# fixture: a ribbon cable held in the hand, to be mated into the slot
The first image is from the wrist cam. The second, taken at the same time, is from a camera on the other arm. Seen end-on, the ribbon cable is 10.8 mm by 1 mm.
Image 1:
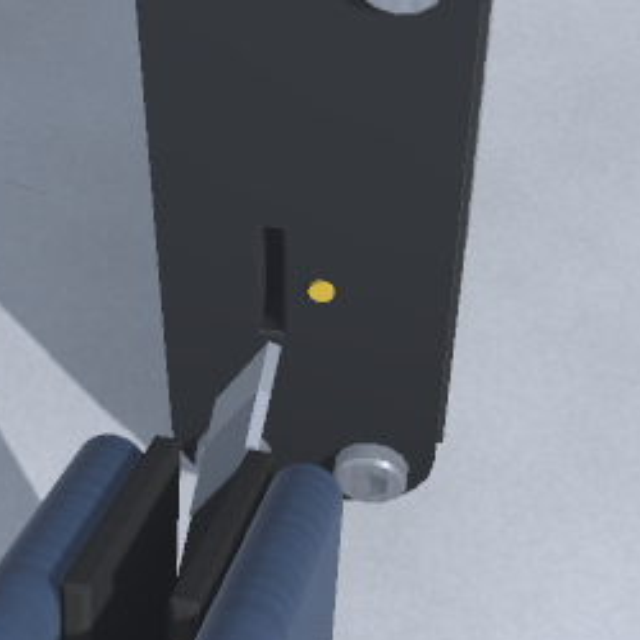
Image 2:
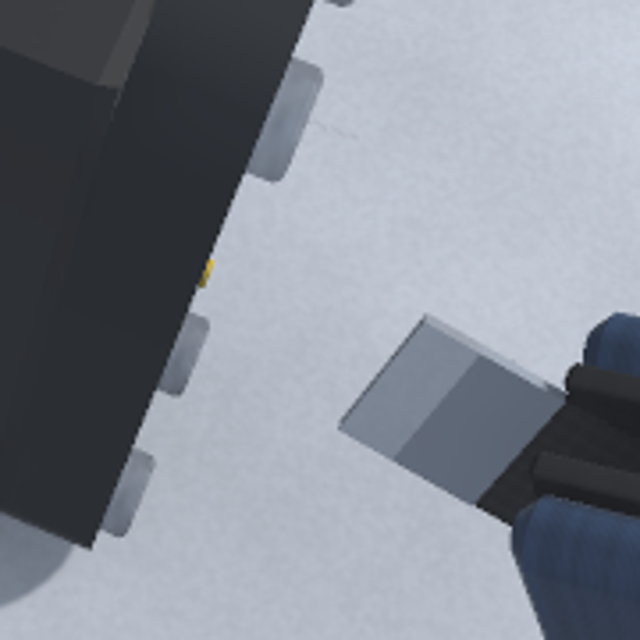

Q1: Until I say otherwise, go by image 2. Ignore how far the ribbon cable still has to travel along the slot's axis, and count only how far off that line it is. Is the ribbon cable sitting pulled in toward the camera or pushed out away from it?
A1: Pulled in toward the camera, 3.5 mm.
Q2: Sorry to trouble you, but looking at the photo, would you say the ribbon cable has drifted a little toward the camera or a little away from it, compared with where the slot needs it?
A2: toward
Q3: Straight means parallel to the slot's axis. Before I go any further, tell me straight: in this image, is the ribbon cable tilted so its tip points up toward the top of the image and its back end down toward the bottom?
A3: Yes
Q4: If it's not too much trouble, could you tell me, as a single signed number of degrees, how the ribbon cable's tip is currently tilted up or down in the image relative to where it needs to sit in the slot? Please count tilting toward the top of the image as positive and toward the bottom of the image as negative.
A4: +7°
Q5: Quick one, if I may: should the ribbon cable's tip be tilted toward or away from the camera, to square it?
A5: Away
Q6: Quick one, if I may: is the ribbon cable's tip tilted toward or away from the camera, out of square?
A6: Toward
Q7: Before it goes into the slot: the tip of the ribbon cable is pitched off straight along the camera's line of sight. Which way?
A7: Toward the lens
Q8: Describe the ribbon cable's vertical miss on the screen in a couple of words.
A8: Too far up
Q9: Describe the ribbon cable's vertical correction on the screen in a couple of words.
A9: Move it down
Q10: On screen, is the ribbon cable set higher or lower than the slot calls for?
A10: higher
